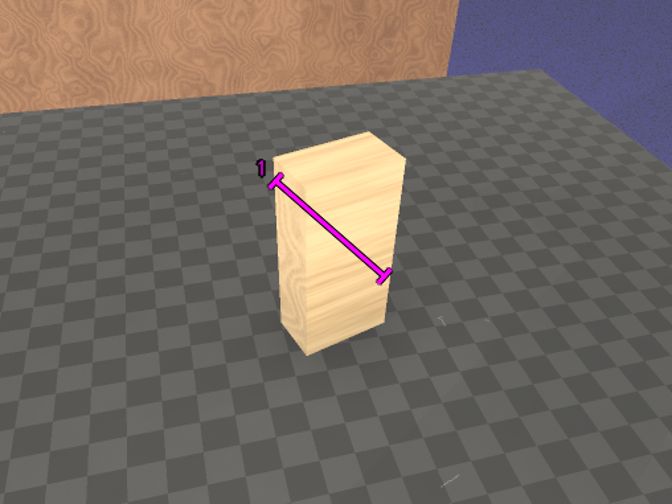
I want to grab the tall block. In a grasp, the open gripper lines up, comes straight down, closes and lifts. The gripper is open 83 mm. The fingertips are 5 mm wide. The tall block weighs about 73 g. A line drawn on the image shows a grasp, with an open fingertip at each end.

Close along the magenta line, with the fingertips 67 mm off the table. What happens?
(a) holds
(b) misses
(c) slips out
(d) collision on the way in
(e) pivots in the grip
a
